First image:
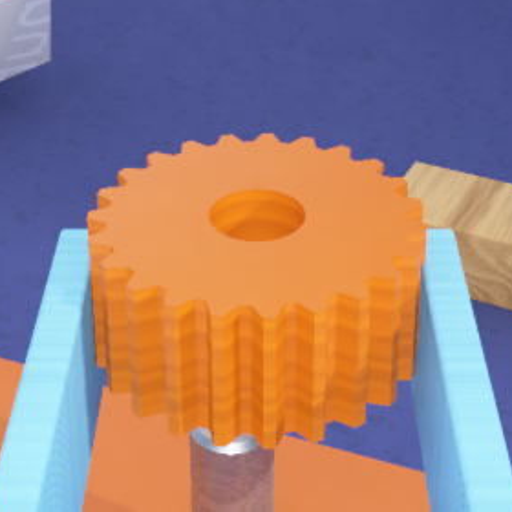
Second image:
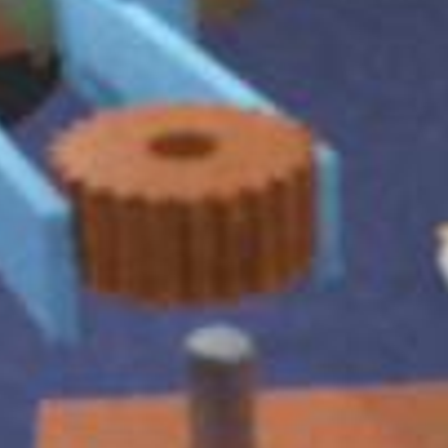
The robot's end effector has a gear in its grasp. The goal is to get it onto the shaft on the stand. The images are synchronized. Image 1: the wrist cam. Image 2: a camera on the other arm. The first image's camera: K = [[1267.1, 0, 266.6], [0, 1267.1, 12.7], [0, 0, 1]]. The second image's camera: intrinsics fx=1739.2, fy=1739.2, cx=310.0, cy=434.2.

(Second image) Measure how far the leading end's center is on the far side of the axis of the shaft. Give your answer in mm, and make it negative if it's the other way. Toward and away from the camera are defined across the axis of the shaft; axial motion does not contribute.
1.1

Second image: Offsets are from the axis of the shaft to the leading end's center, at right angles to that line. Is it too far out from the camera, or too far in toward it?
Too far out from the camera, 1.1 mm.

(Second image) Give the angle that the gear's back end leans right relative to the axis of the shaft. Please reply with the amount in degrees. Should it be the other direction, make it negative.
0

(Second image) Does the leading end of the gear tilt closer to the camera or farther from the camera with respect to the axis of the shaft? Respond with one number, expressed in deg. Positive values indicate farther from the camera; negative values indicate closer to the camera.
0

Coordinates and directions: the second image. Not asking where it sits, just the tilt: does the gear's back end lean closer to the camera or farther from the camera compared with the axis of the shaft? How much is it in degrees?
0 deg

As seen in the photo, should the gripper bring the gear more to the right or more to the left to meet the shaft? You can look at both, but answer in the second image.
It should bring it more to the right.
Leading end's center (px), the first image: x=257, y=334
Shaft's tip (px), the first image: x=231, y=418
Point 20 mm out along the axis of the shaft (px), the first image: x=229, y=284
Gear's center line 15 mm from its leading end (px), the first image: x=257, y=226
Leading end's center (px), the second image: x=188, y=250
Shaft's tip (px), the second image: x=218, y=340
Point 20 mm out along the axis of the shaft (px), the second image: x=214, y=220
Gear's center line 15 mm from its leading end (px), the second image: x=184, y=156
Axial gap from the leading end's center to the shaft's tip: 14.7 mm
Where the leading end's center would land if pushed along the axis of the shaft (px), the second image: x=192, y=338
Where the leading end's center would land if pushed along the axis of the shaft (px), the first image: x=257, y=432
